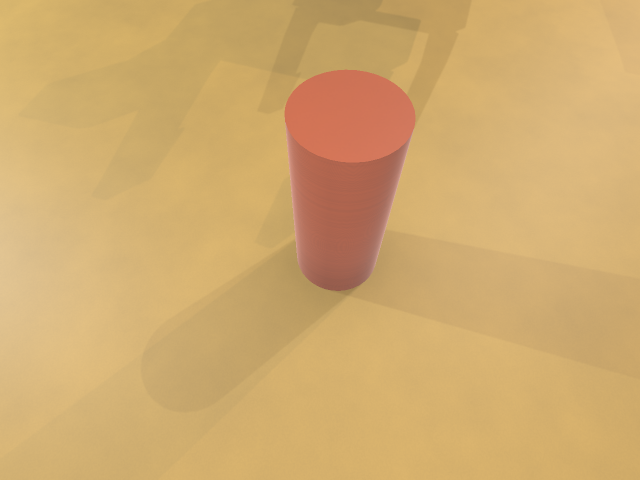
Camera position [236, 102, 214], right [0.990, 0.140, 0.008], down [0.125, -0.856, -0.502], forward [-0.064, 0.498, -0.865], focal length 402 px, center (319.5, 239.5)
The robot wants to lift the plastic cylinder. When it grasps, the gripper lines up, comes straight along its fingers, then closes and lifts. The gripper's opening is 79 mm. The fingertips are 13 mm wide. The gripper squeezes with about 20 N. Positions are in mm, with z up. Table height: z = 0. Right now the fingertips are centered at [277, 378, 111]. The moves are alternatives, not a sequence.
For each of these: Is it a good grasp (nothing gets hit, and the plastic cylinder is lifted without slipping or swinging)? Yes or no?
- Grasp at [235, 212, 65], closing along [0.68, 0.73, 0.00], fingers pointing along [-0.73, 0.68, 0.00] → Yes
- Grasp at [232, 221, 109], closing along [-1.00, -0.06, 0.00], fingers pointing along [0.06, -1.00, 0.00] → Yes
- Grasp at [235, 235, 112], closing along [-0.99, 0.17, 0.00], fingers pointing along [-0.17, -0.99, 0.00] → No
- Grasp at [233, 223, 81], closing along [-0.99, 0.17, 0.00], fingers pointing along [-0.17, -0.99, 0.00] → Yes
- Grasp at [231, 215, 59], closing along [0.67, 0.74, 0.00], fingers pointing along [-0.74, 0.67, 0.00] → Yes
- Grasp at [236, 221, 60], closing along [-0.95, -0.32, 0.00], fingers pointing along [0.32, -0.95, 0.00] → Yes
